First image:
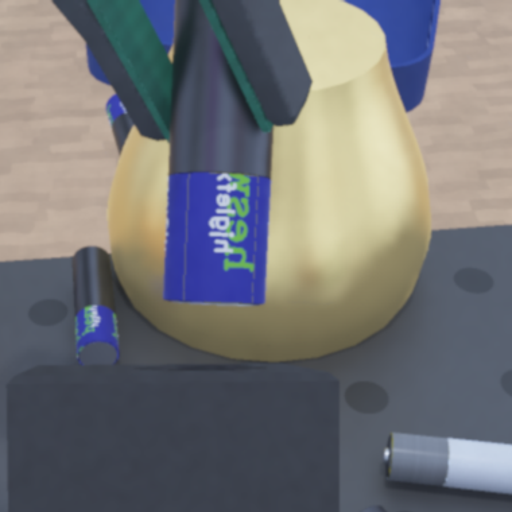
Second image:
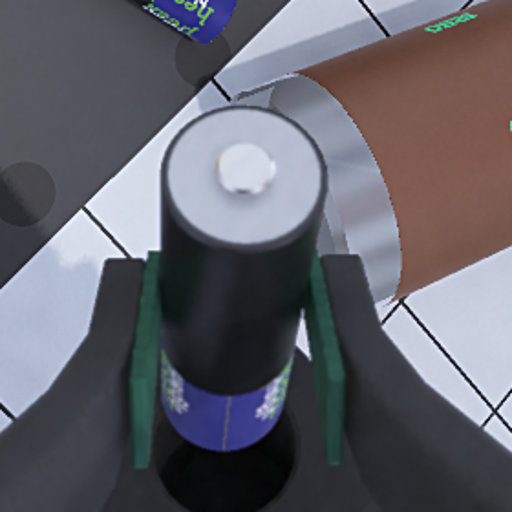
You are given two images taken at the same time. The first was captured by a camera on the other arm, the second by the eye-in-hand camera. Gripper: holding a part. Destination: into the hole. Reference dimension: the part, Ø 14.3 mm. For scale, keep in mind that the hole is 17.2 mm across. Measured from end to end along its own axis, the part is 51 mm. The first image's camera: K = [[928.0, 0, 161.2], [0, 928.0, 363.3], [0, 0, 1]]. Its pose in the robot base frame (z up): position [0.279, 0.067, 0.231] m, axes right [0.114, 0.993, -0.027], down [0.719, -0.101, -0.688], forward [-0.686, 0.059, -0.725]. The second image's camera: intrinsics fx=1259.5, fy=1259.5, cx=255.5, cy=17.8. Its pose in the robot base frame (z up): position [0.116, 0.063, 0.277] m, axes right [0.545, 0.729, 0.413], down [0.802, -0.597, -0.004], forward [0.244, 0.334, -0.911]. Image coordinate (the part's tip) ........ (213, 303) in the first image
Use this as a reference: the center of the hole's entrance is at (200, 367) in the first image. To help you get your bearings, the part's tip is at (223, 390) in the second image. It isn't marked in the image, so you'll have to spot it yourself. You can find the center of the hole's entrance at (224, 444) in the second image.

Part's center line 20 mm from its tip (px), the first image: (220, 158)
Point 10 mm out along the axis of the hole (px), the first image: (199, 295)
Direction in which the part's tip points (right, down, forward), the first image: [-0.04, 0.99, 0.10]
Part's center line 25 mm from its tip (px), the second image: (232, 299)
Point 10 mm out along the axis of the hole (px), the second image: (221, 413)
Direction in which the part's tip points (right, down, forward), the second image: [-0.06, 0.60, 0.80]
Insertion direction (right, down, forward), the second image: [0.02, 0.61, 0.79]
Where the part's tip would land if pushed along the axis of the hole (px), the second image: (225, 418)
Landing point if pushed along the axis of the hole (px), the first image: (214, 367)

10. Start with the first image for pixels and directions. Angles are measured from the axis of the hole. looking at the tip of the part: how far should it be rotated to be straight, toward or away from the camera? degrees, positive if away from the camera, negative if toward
-3°

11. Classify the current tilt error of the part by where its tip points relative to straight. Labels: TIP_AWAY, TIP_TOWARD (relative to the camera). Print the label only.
TIP_AWAY

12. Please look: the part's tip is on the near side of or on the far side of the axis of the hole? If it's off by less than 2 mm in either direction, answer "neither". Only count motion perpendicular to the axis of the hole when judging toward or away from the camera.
Far side

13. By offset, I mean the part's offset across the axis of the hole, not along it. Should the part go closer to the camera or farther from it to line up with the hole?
Closer

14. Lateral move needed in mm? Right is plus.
-2 mm

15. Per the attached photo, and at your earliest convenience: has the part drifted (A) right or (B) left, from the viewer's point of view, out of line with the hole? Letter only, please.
A

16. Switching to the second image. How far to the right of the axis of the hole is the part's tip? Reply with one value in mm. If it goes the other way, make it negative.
0

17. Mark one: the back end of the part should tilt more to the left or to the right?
left

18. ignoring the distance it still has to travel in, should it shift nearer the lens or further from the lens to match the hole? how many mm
nearer the lens, 3 mm

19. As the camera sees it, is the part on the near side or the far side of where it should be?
the far side
